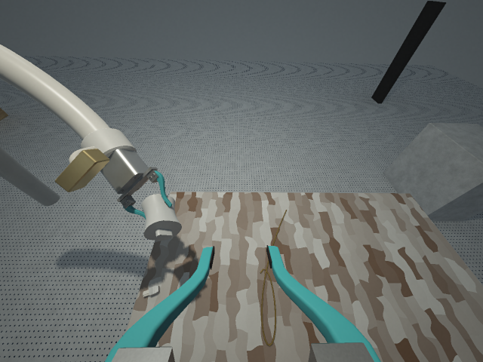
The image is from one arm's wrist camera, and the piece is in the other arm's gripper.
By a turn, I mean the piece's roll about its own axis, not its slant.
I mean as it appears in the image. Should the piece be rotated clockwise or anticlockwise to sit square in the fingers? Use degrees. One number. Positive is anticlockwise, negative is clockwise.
-11
